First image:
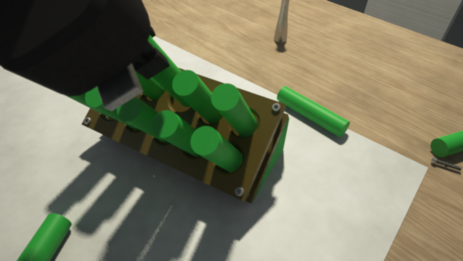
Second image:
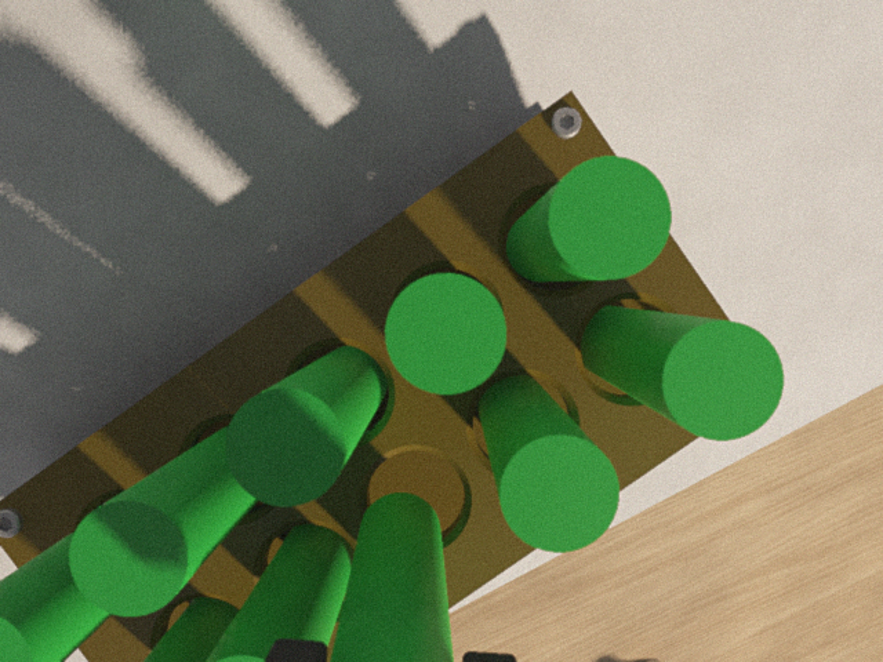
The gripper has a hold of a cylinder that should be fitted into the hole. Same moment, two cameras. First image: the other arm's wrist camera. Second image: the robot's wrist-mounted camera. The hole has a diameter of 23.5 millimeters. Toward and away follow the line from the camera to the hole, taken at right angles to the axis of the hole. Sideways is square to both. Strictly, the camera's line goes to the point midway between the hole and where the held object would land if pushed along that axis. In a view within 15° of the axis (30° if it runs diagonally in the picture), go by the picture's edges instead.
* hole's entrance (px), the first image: (181, 98)
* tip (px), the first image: (189, 97)
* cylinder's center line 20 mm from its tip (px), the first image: (179, 87)
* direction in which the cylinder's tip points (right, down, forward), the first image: [0.27, 0.30, 0.91]
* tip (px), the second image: (400, 531)
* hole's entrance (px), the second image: (415, 500)
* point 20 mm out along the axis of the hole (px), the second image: (411, 528)
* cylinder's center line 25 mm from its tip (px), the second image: (397, 572)
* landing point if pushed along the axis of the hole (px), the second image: (400, 530)
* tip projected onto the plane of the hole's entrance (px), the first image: (189, 97)
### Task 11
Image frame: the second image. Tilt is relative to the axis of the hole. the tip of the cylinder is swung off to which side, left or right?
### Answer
left
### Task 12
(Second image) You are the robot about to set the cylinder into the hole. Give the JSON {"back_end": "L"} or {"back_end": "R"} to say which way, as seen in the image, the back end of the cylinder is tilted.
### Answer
{"back_end": "R"}
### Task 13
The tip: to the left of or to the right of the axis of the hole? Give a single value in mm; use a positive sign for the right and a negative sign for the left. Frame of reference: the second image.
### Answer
-2
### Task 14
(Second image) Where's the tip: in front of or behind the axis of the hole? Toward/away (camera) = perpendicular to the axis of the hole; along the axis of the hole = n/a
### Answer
behind
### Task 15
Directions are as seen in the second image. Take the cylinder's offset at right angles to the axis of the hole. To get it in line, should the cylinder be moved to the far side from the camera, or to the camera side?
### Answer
To the camera side, 8 mm.
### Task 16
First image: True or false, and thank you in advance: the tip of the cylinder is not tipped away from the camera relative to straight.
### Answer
True
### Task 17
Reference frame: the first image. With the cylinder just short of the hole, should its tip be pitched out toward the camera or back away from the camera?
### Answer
Back away from the camera
